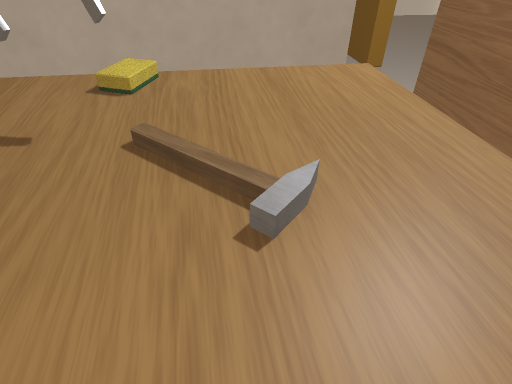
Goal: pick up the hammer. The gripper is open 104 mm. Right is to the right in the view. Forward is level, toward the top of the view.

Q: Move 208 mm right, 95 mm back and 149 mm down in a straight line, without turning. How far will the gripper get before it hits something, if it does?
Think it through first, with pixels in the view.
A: Path of the gripper's tip: (57, 26) to (246, 190)
Height above the table: 136 mm to -14 mm
After 237 mm, a finger hits the table at (241, 152).
Answer: About 237 mm
